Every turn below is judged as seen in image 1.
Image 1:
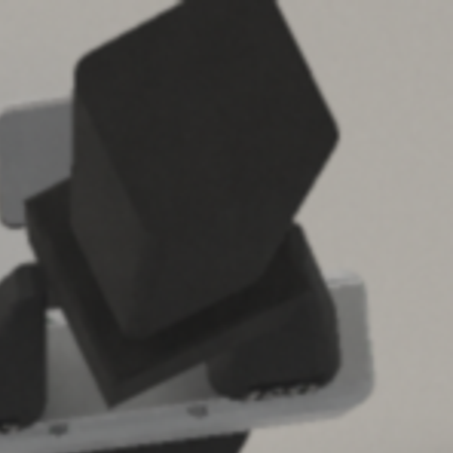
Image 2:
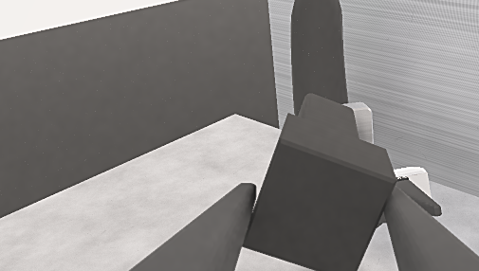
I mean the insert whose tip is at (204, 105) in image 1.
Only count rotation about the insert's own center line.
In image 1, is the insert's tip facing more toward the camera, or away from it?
Toward

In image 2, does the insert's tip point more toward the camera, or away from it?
Away

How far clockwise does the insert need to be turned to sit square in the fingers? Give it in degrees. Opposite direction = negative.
19

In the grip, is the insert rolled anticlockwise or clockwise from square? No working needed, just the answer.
Anticlockwise
